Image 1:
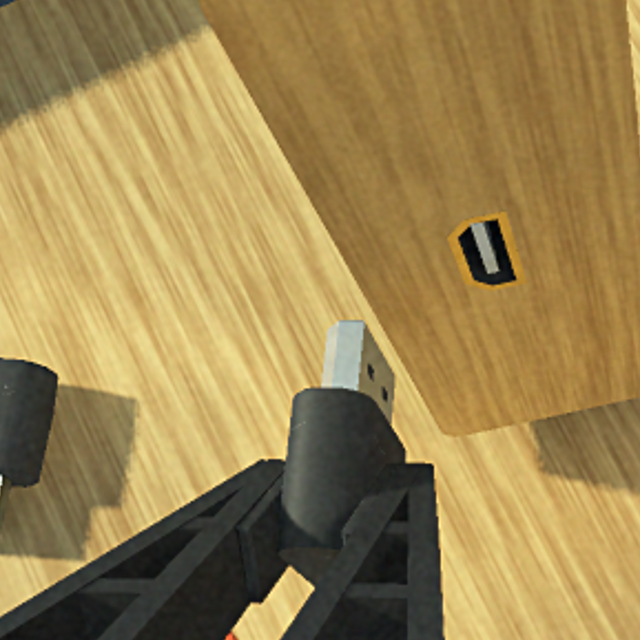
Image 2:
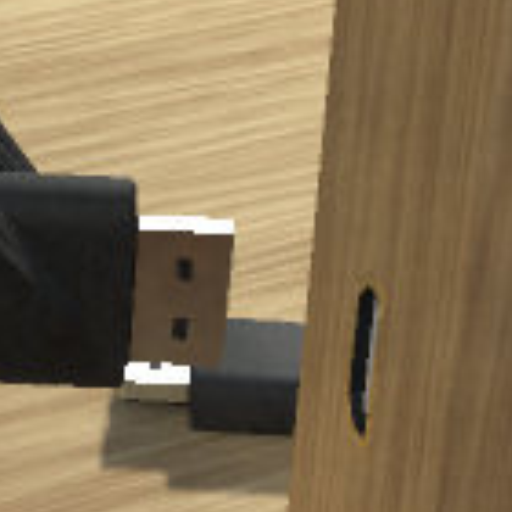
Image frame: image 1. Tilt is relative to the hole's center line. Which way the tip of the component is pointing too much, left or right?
It points too much to the right.
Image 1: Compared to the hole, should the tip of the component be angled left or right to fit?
Left.
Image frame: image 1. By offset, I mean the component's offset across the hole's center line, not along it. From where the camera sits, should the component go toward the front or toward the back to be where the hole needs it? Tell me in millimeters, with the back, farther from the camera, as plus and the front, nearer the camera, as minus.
-3 mm
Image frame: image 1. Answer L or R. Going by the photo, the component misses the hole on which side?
L
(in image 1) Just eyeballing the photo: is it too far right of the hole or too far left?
It's too far left.
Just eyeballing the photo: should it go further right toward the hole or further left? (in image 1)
It should go further right.
